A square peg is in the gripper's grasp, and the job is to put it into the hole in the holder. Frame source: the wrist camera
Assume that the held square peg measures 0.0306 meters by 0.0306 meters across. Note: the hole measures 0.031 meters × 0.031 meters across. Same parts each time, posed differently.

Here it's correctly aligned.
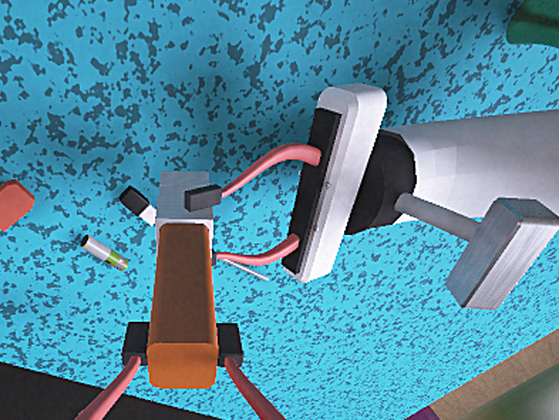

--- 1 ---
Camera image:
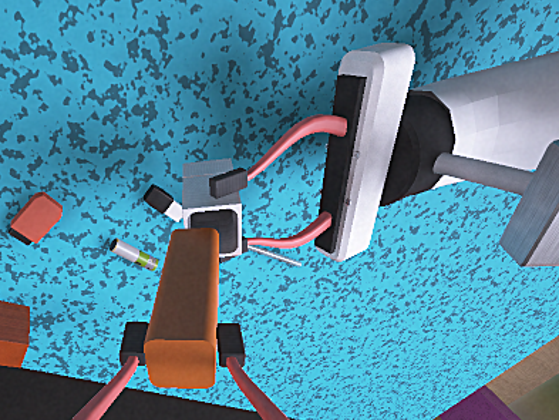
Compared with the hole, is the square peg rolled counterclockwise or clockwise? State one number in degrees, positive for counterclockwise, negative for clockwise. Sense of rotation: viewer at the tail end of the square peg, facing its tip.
-3
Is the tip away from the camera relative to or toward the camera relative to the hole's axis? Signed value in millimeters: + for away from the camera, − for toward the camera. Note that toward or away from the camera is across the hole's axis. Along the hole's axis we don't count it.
10.0
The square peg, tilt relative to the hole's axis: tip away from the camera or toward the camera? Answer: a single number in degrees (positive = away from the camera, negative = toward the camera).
3

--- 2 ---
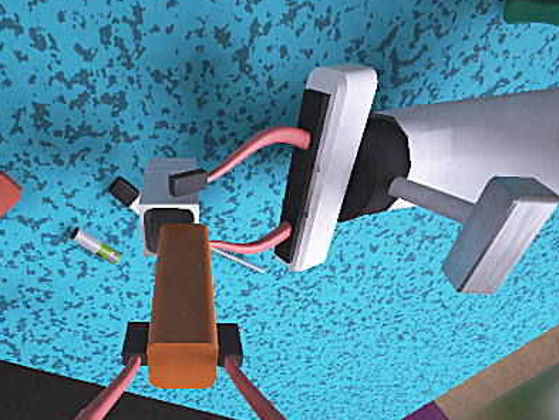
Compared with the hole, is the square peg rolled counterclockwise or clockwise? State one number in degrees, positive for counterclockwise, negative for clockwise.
-1
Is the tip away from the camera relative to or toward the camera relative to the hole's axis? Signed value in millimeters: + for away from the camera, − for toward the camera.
8.7
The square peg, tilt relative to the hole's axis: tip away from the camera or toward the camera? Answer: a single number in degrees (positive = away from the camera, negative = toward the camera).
0

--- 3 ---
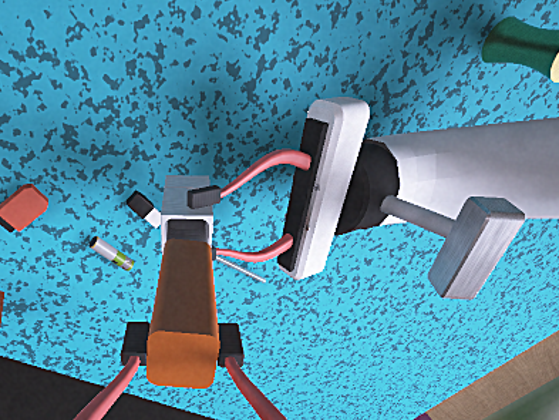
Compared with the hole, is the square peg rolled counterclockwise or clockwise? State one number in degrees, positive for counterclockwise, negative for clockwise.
-4
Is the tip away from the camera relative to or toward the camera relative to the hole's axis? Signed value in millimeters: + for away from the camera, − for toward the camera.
3.0
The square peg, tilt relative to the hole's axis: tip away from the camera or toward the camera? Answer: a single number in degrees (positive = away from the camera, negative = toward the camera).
7

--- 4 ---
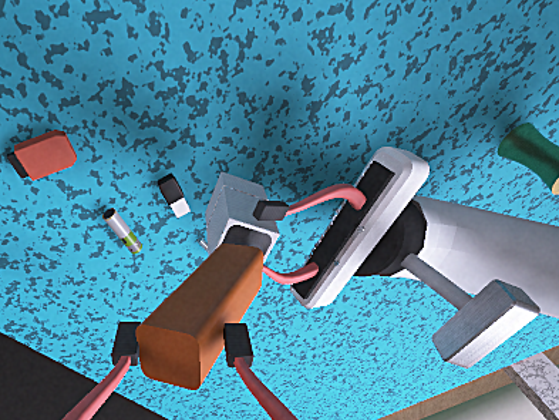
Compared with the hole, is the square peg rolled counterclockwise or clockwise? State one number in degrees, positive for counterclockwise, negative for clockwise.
23
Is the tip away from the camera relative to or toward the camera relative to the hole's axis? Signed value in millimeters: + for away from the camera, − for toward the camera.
3.4
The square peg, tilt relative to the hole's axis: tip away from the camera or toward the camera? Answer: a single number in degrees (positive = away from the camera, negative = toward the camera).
15

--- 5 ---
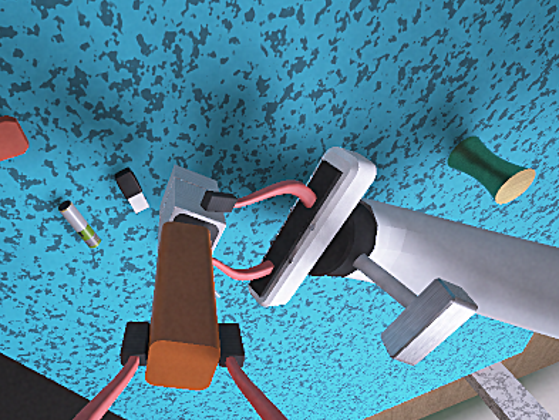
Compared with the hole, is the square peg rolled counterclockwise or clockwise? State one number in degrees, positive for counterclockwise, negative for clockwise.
11
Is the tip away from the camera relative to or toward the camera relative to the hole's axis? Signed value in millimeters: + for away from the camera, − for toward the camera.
-1.8
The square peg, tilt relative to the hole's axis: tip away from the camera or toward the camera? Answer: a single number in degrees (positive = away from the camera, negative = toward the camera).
-2

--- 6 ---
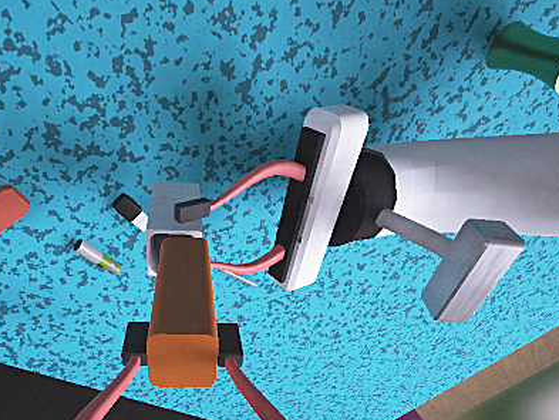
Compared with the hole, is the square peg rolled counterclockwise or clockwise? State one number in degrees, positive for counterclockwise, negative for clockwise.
2
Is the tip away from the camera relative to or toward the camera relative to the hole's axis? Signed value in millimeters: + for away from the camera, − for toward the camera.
-0.6
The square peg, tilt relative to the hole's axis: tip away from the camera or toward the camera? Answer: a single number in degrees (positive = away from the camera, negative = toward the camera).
7

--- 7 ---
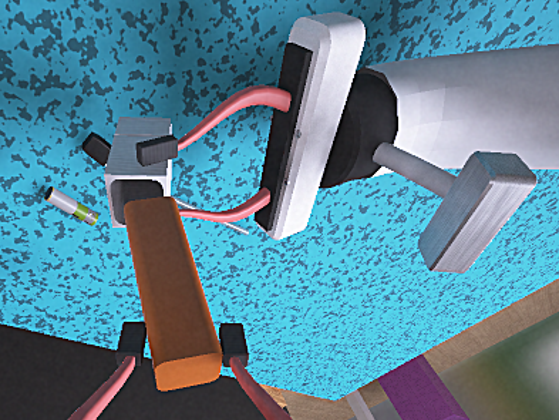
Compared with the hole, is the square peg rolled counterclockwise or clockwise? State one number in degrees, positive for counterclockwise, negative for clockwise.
1
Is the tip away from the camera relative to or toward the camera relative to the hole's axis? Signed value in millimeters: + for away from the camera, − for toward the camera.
2.8
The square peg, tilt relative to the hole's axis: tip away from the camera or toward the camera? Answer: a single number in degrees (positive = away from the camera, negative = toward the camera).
-4
